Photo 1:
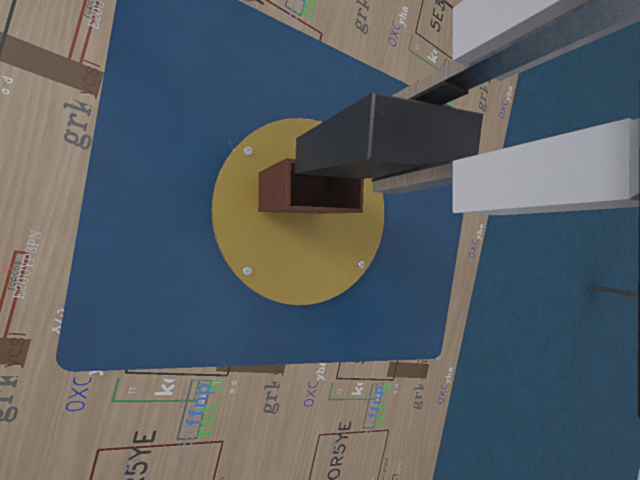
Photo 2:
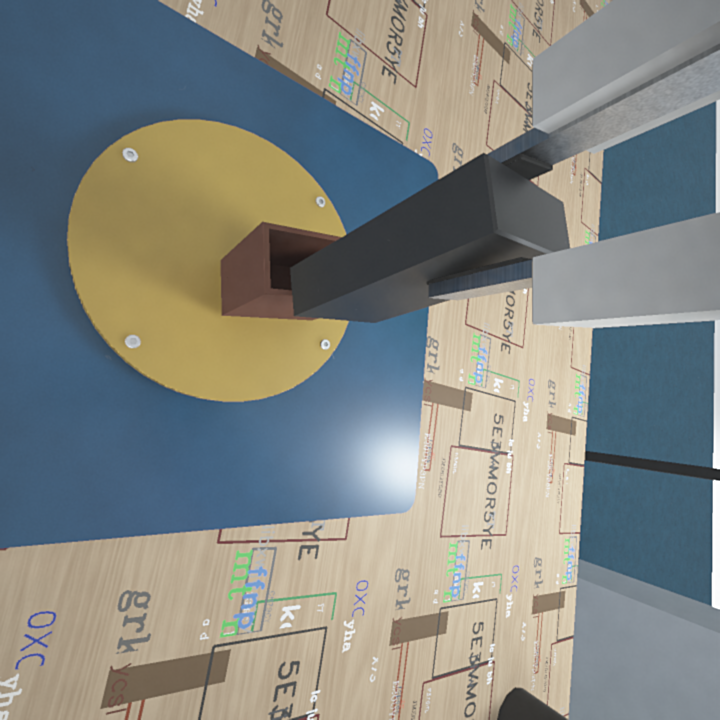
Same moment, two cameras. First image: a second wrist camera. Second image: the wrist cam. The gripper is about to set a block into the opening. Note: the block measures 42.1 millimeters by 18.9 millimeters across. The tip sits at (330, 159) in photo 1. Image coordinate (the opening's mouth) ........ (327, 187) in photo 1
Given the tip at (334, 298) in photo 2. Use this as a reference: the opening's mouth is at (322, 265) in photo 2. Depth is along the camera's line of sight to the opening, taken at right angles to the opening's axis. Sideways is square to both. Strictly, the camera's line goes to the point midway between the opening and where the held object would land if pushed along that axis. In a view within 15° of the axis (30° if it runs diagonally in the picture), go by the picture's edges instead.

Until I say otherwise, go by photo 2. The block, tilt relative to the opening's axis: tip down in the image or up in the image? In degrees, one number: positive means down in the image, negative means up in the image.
2
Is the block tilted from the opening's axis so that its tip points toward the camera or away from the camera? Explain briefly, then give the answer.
Tip at (334, 298)
50 mm back along its center line: (428, 258)
If it were straight, that would be at (416, 269)
The difference has a component of 15.7 px away from the camera
At about 2.24 px/mm, that's 15.7 / 2.24 = 7.0 mm
Its rear end leans asin(7.0 / 50) = 8° that way, so its tip points toward the camera
=> toward
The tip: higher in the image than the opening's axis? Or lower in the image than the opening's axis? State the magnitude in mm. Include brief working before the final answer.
Tip at (334, 298), opening at (322, 265)
Gap along the axis ≈ 6.6 mm
Pushed straight in, it lands at (326, 300)
Its miss has a component of 34.2 px down in the image
Scale that way ≈ 2.37 px/mm
Offset = 34.2 / 2.37 = 14.4 mm
=> 14.4 mm lower
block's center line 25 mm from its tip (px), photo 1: (349, 154)
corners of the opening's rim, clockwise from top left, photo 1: (290, 162), (361, 170), (360, 208), (290, 205)
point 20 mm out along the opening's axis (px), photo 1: (344, 183)
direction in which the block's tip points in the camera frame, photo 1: [-0.33, -0.15, 0.93]
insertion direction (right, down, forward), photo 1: [-0.44, -0.07, 0.89]
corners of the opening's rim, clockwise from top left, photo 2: (268, 228), (365, 246), (367, 298), (270, 288)
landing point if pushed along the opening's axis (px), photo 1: (325, 161)
